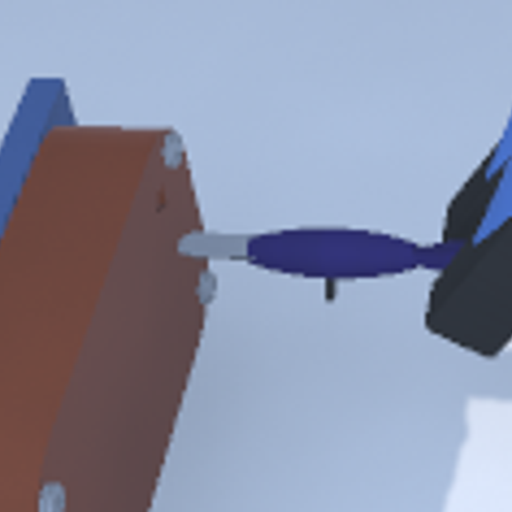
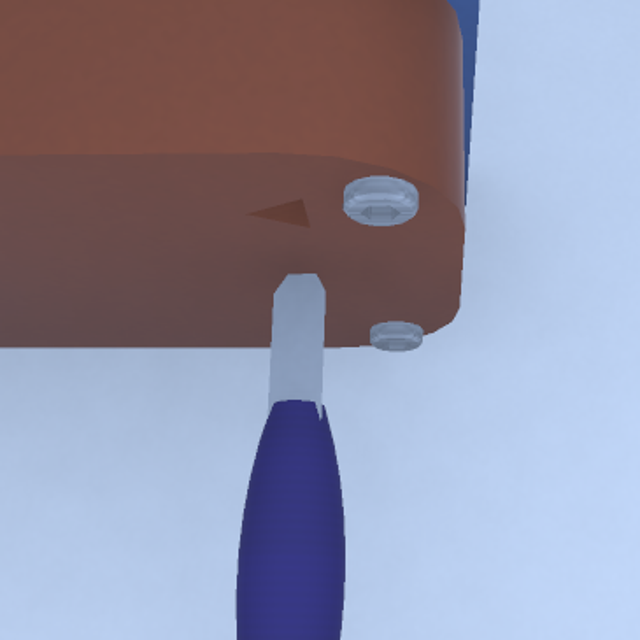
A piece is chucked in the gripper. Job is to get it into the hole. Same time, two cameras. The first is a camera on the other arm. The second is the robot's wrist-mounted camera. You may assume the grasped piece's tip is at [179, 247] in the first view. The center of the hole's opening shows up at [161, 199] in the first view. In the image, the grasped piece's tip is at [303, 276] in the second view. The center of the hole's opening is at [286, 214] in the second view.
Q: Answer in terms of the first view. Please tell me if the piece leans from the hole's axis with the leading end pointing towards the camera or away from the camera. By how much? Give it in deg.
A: 0°
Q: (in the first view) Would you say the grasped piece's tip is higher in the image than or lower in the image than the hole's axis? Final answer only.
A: Lower
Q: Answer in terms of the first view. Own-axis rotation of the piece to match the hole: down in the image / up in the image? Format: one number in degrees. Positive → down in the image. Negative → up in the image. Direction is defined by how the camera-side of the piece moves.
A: 24
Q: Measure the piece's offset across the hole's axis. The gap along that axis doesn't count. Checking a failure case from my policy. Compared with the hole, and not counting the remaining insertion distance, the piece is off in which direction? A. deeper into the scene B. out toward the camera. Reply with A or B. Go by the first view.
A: A
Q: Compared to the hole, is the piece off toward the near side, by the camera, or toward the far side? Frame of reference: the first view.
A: Toward the far side, 7.1 mm.
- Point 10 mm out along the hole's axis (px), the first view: [234, 202]
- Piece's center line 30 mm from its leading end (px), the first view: [393, 255]
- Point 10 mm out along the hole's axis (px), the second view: [279, 358]
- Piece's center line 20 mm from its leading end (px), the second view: [292, 550]
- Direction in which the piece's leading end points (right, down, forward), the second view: [0.01, -0.94, 0.33]
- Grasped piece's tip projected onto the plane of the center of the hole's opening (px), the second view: [304, 266]
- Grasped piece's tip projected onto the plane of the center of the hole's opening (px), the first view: [173, 247]
